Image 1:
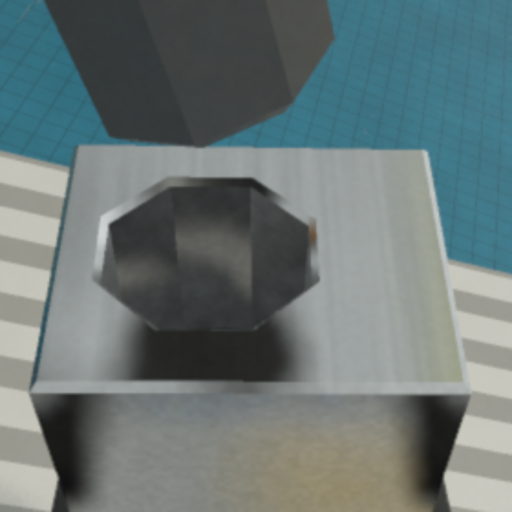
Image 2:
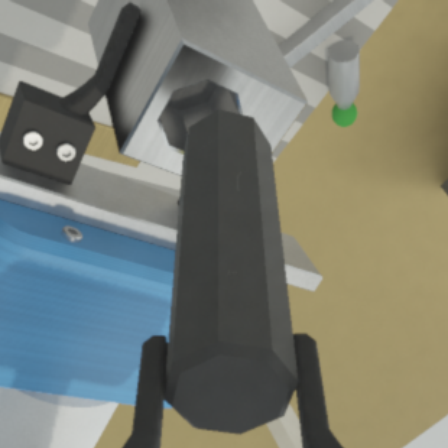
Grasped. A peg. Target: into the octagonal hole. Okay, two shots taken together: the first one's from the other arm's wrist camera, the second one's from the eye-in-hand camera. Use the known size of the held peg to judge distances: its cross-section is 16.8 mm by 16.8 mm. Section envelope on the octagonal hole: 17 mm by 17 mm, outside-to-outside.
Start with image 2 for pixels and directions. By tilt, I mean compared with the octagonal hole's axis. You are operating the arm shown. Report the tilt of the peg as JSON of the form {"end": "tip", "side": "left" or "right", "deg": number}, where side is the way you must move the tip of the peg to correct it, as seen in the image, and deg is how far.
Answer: {"end": "tip", "side": "left", "deg": 9.7}

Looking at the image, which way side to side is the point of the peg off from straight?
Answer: Right

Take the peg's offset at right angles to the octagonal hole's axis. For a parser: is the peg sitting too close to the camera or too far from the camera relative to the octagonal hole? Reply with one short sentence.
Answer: It is too close to the camera.

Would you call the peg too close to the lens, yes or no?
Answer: Yes

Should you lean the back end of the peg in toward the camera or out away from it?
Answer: away
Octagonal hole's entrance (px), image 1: x=207, y=248
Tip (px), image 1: x=213, y=79
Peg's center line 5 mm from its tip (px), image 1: x=190, y=12
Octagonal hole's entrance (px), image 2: x=201, y=121
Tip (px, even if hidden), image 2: x=226, y=149
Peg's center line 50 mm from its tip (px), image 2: x=229, y=306
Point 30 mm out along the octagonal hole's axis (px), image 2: x=235, y=211
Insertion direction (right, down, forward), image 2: [-0.27, -0.77, 0.58]
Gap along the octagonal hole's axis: 13.3 mm
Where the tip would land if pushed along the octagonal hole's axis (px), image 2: x=212, y=112
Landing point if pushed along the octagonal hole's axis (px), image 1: x=219, y=225

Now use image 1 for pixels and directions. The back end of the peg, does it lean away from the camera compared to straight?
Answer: Yes

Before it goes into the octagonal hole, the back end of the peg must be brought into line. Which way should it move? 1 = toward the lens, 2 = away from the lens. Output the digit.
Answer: 1

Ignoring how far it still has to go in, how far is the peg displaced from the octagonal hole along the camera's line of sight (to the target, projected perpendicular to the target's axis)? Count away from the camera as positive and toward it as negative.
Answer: +2.8 mm
